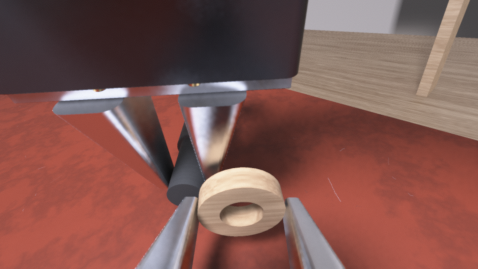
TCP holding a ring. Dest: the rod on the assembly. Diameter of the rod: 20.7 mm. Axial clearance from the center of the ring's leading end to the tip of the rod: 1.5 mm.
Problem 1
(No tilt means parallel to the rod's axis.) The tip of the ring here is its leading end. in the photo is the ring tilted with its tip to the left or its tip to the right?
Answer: left

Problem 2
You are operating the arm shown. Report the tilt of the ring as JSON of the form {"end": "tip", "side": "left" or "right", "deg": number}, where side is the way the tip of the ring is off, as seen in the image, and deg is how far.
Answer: {"end": "tip", "side": "left", "deg": 3}

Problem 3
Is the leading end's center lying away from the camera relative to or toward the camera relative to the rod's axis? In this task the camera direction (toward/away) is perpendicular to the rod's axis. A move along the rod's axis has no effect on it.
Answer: Toward

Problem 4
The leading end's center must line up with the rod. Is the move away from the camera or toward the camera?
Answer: Away

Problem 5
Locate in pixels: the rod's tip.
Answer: [185, 196]

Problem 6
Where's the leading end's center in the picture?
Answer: [240, 194]

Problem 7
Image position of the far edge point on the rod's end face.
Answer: [185, 207]

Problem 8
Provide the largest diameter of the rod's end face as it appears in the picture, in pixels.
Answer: 38

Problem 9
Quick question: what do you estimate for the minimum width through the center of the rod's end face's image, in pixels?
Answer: 23

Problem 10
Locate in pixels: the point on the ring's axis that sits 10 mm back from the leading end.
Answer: [241, 211]

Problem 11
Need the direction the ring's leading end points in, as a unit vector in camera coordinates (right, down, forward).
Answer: [-0.07, -0.64, 0.77]

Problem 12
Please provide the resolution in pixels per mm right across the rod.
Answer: 1.8

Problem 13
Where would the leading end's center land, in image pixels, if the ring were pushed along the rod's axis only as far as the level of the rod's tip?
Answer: [240, 192]

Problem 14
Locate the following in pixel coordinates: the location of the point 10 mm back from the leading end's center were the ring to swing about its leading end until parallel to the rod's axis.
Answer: [240, 211]
